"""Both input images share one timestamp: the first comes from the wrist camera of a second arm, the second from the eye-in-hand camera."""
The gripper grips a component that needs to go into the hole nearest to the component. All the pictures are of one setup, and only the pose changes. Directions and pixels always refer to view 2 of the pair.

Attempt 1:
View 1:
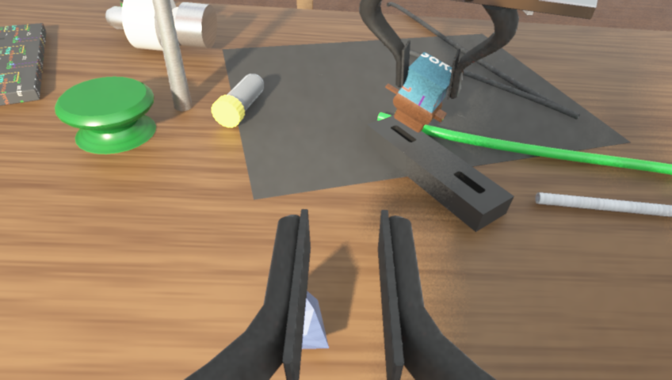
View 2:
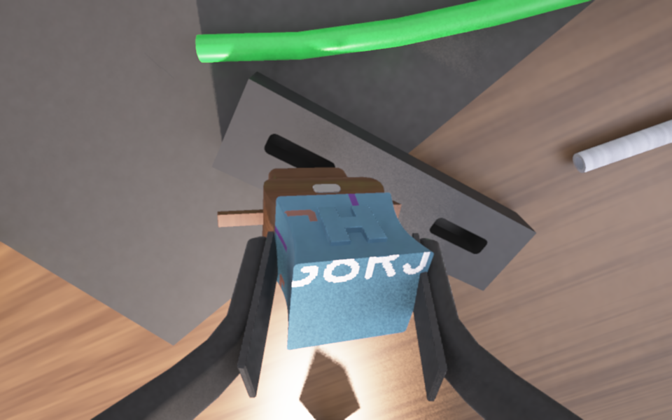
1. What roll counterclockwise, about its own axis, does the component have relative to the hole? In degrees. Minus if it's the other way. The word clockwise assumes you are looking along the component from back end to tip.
22
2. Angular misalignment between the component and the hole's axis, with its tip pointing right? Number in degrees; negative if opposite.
-14
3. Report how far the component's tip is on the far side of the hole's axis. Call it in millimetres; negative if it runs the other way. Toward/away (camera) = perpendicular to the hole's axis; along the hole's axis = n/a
1
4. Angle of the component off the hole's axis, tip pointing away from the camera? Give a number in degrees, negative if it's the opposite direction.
-6
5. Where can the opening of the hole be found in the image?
(300, 158)
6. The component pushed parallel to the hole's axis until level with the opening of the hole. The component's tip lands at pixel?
(307, 163)

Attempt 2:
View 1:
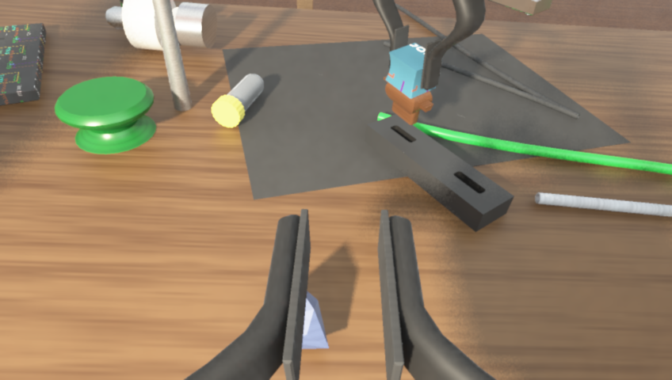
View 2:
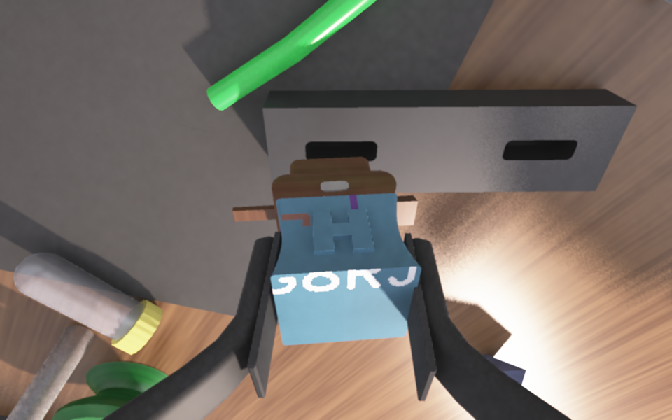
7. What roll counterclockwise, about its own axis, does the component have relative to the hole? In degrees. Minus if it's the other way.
0
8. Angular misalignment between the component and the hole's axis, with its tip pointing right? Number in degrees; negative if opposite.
-4
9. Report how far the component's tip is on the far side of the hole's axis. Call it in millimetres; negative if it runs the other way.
-1
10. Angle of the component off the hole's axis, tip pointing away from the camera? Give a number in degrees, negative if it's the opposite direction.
-5
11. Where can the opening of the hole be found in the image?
(341, 151)
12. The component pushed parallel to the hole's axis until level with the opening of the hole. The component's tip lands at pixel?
(329, 147)

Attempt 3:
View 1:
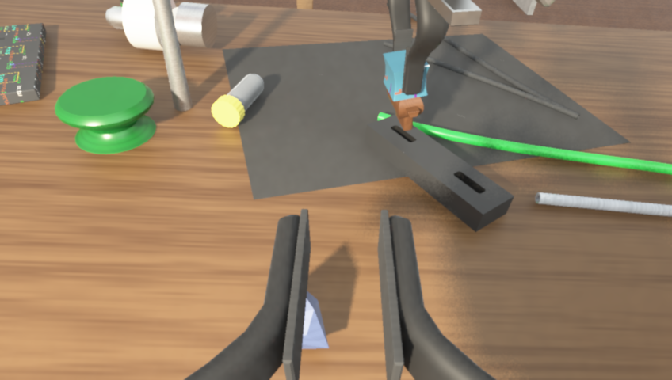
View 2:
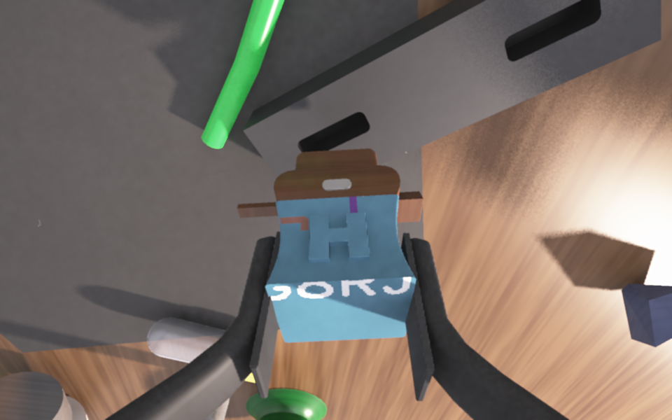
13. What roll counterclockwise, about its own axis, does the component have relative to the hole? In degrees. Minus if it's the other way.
-25
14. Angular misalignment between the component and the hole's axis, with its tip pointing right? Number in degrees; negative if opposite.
-2
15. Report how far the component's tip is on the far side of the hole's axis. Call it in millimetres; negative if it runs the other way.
2
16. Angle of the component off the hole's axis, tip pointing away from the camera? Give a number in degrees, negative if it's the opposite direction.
-9
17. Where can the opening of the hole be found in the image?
(333, 136)
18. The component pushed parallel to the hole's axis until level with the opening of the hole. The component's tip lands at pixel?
(336, 141)

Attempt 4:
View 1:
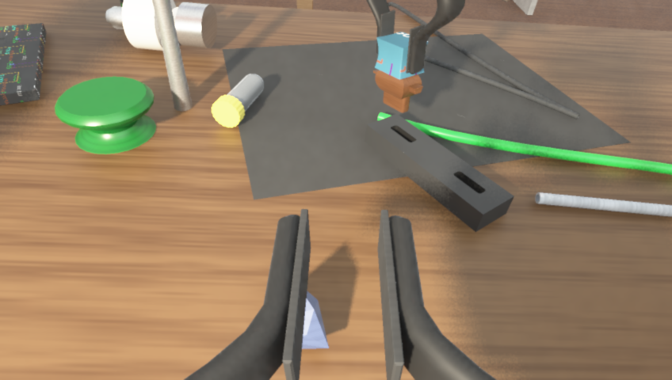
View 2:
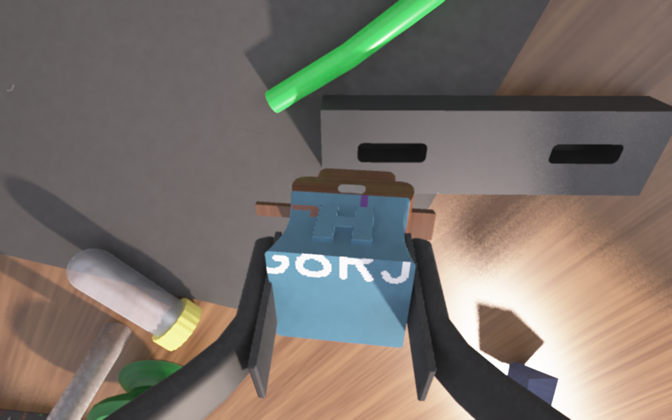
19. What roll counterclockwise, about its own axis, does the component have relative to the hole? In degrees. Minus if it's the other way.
0
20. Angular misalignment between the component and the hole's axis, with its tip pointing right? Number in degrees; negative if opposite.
6
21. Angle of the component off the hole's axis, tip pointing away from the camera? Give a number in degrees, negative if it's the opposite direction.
1
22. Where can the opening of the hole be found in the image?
(392, 153)
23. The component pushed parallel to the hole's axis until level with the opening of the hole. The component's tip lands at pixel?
(355, 154)
